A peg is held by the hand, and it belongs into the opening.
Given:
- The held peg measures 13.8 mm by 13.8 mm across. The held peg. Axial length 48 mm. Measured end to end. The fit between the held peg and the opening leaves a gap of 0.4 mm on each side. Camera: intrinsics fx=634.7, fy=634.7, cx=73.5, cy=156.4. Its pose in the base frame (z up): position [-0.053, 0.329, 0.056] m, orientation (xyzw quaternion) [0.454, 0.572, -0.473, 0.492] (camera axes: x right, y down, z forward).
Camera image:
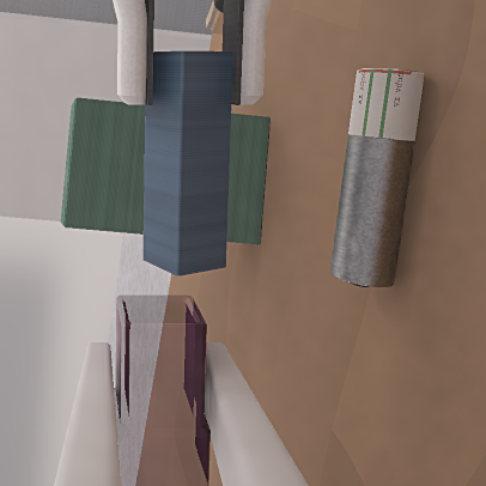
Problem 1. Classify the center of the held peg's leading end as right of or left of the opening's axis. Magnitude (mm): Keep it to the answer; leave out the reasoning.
right, 5.3 mm

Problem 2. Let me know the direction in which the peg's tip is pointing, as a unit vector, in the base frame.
[0.99, 0.00, -0.10]

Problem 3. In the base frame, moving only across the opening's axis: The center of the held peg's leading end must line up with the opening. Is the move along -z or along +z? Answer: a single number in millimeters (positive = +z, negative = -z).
5.3

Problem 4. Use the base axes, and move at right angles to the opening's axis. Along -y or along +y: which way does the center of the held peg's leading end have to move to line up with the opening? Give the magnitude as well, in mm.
-y, 0.4 mm

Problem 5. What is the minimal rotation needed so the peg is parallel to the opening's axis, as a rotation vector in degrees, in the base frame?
[0, 0, 0]

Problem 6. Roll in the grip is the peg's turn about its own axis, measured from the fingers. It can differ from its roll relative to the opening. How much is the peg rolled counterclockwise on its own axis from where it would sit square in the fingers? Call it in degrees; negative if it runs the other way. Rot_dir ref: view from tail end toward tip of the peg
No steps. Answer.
26

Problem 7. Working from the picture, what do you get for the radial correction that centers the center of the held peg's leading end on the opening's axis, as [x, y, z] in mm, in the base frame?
[0.6, -0.4, 5.3]

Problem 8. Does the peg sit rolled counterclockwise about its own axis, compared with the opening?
yes

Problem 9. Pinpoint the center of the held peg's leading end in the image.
(183, 263)

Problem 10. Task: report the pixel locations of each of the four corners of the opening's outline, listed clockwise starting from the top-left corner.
(125, 297), (185, 297), (196, 321), (130, 321)

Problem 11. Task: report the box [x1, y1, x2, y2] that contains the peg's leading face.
[141, 251, 227, 276]

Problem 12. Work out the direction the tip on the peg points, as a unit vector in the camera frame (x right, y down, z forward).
[0.00, 0.99, 0.14]

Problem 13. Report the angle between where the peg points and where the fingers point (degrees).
0 deg

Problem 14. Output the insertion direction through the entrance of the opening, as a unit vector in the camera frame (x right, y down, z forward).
[0.00, 0.99, 0.14]

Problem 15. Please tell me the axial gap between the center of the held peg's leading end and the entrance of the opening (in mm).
11.0 mm

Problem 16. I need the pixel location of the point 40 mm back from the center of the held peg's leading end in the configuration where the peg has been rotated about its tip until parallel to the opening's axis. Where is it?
(188, 88)

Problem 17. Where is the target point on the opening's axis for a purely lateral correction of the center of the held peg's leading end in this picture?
(160, 263)

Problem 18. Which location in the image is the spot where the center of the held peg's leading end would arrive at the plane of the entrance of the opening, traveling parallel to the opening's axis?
(182, 309)
